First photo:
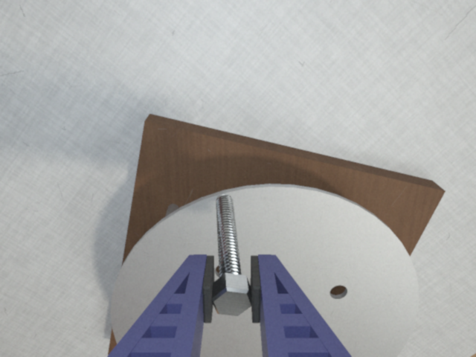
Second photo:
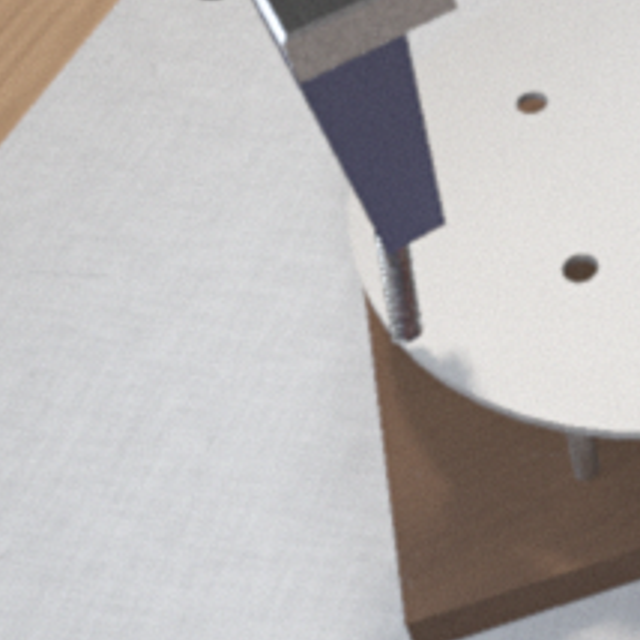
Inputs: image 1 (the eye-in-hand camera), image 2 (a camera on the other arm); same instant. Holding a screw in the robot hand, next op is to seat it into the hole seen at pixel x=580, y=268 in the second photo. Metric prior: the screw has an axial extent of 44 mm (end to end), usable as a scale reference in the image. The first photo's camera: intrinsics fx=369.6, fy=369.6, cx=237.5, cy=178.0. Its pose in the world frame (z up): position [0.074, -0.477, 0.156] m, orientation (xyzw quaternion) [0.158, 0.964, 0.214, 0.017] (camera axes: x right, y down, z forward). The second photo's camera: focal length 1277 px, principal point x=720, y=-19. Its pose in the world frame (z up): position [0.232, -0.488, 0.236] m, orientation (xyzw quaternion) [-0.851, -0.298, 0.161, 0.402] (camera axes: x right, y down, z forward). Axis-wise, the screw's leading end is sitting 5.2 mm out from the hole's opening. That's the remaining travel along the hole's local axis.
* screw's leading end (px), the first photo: x=224, y=200
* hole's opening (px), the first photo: x=224, y=271
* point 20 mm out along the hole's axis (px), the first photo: x=224, y=308
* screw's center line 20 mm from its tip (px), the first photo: x=227, y=238
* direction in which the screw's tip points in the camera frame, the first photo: [-0.08, -0.51, 0.86]
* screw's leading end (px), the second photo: x=407, y=332
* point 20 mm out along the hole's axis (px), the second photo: x=568, y=198
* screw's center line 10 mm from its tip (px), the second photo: x=401, y=293
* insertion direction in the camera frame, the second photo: [0.03, 0.78, 0.62]
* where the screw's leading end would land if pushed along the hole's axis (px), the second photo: x=412, y=349
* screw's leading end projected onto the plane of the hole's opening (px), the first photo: x=224, y=193
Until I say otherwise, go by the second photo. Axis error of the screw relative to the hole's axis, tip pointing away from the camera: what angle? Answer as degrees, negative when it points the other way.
-4
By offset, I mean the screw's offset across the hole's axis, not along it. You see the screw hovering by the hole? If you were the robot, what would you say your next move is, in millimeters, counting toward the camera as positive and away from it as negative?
-8 mm
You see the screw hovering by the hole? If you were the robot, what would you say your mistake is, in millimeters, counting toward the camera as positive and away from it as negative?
+8 mm
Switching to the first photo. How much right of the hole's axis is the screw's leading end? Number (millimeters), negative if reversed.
0
